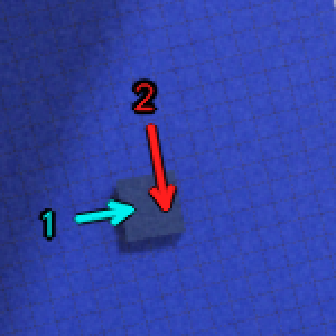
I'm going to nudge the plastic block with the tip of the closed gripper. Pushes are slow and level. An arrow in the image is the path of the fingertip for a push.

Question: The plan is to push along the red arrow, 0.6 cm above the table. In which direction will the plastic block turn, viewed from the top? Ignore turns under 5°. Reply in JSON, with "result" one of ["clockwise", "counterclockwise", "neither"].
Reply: {"result": "clockwise"}
